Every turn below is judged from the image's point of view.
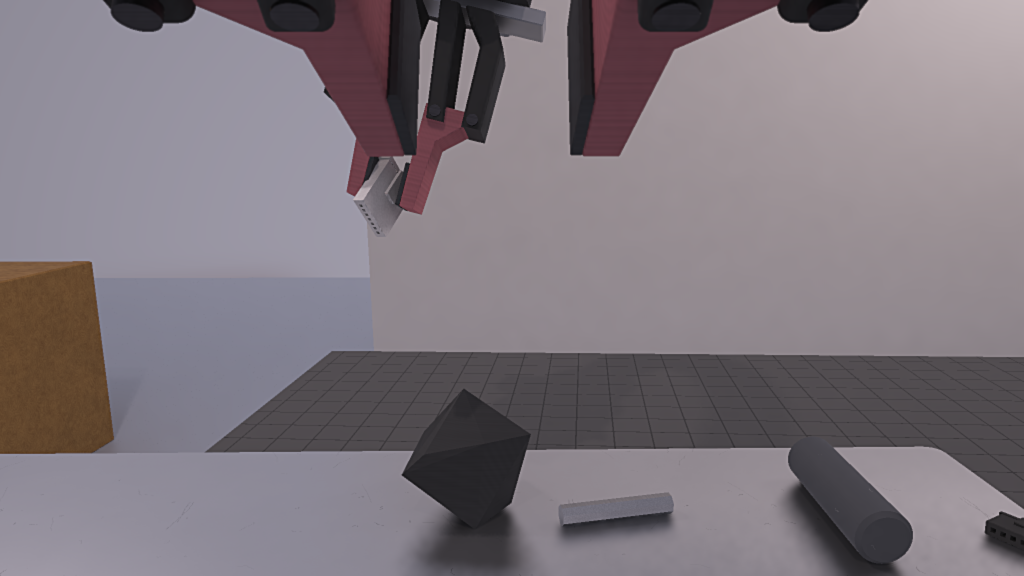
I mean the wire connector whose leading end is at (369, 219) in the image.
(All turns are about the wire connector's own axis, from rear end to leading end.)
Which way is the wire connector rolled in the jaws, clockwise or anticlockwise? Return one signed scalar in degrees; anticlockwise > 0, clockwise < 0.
26
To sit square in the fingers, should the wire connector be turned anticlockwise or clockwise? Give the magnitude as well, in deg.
Clockwise, 26°
